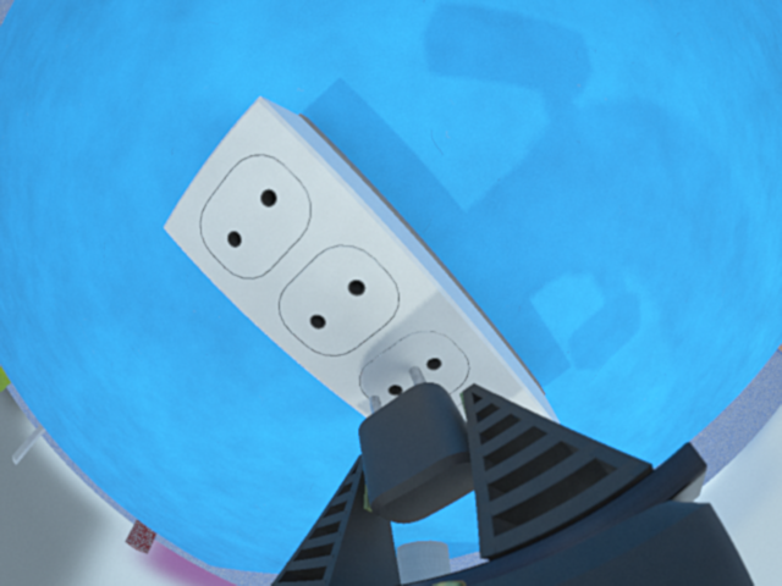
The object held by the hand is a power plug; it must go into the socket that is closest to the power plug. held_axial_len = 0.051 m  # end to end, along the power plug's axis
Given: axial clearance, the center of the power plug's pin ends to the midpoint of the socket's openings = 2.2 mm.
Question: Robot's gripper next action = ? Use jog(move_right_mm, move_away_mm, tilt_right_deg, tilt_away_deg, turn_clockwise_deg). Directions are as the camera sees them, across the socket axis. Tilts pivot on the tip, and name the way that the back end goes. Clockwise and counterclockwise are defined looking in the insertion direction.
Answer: jog(7.7, -1.2, -11, 3, -5)

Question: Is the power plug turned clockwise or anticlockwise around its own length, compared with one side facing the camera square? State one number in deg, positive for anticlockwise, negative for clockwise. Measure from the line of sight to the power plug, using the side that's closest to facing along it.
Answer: 22

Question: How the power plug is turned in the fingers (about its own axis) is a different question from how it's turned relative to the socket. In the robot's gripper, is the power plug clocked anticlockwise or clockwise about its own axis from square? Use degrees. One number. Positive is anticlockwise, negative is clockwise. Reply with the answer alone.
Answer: -8

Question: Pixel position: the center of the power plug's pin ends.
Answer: (394, 384)

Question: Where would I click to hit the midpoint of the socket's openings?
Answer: (414, 377)

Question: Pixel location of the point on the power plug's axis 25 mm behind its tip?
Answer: (409, 430)

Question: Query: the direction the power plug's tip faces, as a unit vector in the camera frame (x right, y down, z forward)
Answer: [-0.18, -0.31, 0.93]

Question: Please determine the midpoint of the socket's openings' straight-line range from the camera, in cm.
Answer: 11.8 cm

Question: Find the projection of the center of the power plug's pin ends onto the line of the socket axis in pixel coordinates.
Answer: (414, 381)

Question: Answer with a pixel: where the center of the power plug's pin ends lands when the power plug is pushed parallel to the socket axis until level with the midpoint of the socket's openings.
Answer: (393, 381)

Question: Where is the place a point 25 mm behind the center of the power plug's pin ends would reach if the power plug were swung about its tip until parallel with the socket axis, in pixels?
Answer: (394, 434)
